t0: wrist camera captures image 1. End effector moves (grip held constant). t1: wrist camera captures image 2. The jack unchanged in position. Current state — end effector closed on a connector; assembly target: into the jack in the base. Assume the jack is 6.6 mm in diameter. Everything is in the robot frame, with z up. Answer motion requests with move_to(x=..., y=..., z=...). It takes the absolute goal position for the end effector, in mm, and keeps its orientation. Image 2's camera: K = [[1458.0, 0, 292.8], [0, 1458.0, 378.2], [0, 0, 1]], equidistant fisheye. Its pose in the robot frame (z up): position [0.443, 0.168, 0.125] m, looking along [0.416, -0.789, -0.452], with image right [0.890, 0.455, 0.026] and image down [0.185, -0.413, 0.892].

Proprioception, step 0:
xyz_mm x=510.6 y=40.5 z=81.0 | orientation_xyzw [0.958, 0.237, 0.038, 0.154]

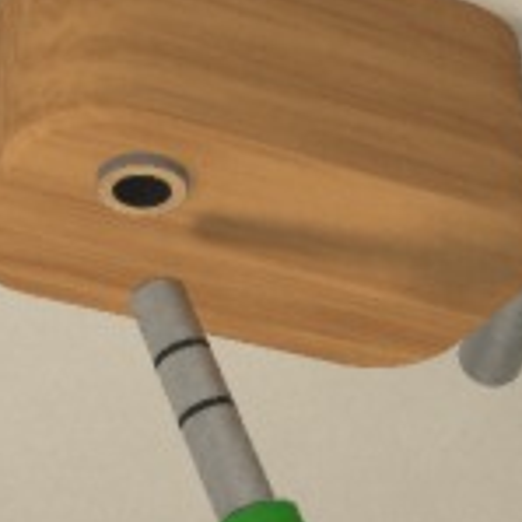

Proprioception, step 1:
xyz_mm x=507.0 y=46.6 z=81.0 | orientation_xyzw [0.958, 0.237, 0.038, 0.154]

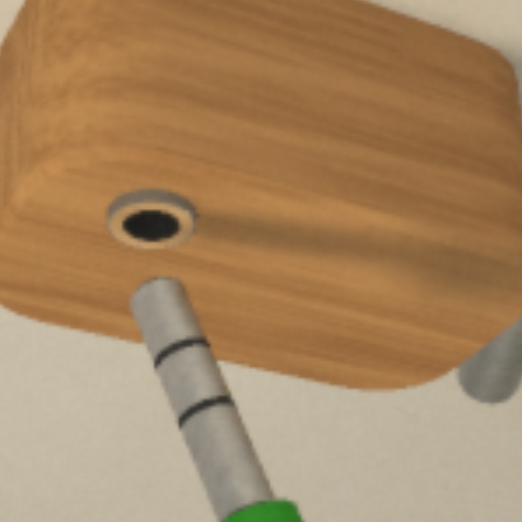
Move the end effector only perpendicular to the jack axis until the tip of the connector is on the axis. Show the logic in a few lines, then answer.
Now at x=507.0 y=46.6 z=81.0
Move by x=-0.2 y=-0.6 z=0.0
x: 507.0 - 0.2 = 506.8
y: 46.6 - 0.6 = 46.0
z: 81.0 + 0.0 = 81.0
=> move_to(x=506.8, y=46.0, z=81.0)
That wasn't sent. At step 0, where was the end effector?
x=510.6 y=40.5 z=81.0
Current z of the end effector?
81.0 mm
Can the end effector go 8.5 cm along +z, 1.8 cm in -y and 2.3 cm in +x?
move_to(x=530.0, y=28.6, z=166.0)
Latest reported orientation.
[0.958, 0.237, 0.038, 0.154]
